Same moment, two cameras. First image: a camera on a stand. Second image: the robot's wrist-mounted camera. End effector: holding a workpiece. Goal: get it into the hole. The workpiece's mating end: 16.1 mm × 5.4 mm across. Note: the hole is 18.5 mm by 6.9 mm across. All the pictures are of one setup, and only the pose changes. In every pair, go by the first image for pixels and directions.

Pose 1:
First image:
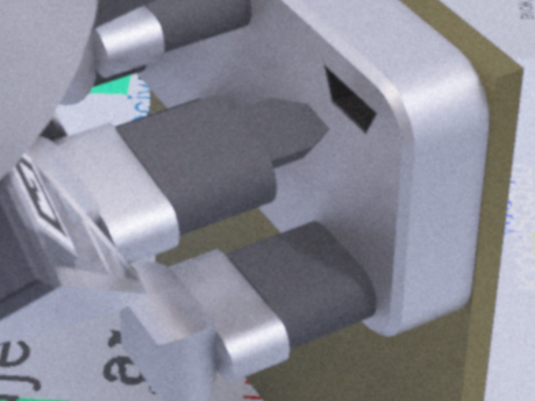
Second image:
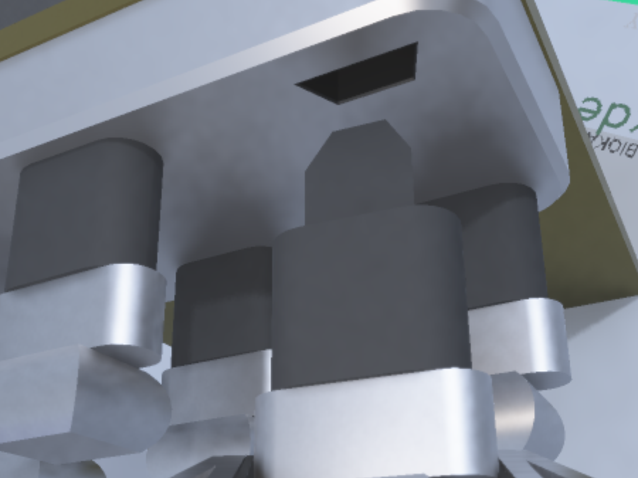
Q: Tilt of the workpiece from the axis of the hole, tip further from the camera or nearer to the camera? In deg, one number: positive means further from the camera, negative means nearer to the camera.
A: 0
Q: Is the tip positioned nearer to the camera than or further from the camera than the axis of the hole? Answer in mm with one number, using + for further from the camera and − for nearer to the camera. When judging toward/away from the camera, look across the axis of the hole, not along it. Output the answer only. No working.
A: 4.9
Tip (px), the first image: (318, 121)
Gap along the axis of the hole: 5.3 mm

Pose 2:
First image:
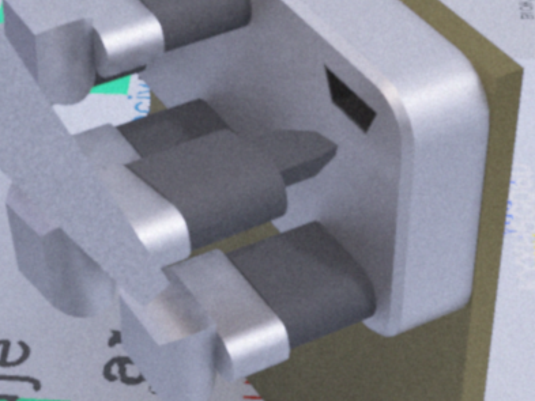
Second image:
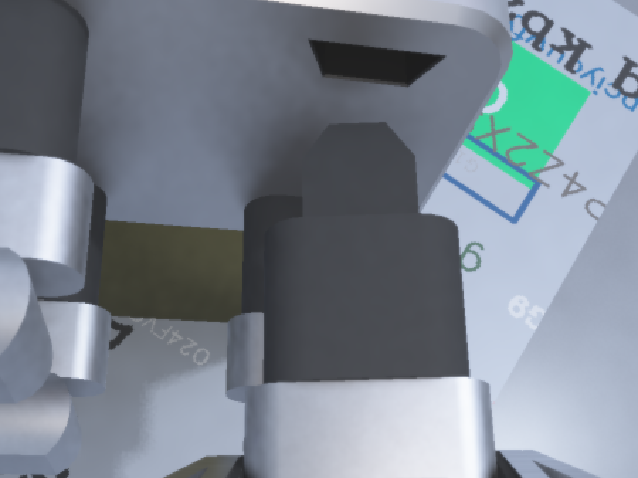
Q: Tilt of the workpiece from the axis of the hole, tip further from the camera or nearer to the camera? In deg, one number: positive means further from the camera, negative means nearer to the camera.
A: 0
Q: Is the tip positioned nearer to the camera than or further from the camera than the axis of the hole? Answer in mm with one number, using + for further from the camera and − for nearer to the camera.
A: 6.1
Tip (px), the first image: (327, 144)
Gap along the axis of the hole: 4.5 mm

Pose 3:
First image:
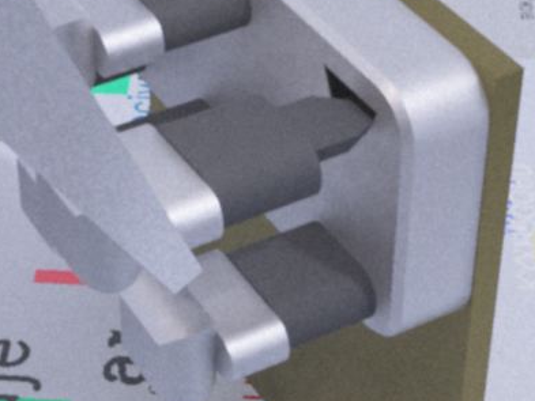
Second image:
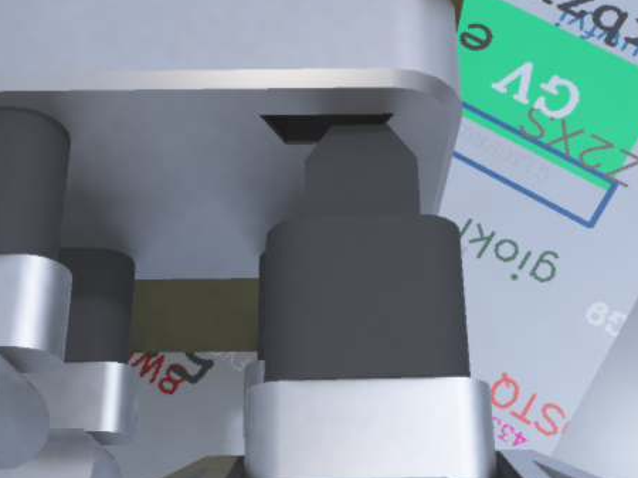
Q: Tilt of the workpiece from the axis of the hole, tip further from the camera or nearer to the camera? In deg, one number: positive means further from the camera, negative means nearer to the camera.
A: 0
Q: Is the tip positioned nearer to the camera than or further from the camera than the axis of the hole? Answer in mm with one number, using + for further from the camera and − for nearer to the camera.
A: -3.6
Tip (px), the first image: (362, 116)
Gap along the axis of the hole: 0.2 mm
